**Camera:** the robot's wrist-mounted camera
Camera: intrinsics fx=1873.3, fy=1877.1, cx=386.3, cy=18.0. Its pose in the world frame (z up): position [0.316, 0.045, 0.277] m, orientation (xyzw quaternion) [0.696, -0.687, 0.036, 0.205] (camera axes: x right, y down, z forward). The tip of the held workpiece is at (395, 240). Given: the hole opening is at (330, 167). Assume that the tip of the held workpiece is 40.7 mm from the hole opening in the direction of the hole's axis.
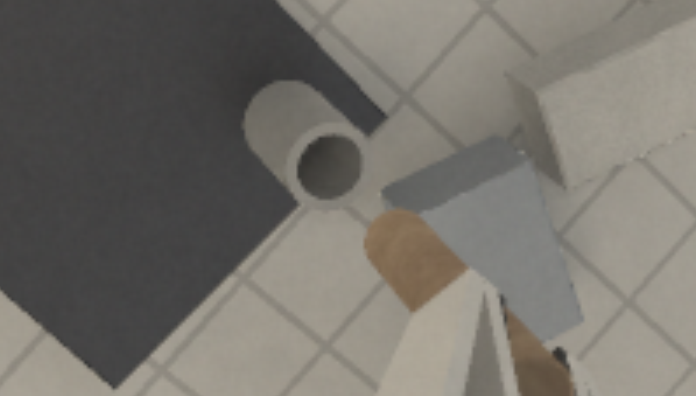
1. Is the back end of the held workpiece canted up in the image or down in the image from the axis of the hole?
Up
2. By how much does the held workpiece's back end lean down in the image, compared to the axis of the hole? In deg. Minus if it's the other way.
-3.5
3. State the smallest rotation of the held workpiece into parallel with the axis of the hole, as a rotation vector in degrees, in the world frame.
[5, -3, 0]
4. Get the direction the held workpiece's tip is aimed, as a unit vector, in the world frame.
[-0.06, -0.08, -0.99]
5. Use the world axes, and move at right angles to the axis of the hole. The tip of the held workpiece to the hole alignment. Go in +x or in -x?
-x
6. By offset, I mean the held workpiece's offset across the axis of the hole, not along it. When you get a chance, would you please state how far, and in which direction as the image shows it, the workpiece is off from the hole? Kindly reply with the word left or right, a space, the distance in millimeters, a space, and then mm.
left 5.1 mm
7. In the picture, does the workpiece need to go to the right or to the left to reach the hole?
It needs to go to the right.
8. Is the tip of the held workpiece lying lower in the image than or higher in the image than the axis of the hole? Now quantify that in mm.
5.0 mm higher
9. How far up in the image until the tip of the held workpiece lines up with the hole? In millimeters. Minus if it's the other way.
-5.0
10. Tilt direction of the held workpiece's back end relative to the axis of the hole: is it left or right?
Left
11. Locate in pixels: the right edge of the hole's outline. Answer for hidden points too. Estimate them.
(362, 163)
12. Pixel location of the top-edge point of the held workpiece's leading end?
(395, 211)
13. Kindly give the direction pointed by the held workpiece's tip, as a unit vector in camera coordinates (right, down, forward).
[-0.26, -0.18, 0.95]
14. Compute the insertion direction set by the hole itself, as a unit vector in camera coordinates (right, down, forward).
[-0.33, -0.24, 0.91]
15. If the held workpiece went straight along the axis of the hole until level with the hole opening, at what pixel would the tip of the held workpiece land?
(293, 135)
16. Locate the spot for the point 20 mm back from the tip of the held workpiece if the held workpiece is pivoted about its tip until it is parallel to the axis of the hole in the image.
(460, 306)
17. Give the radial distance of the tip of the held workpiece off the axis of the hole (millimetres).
7.1
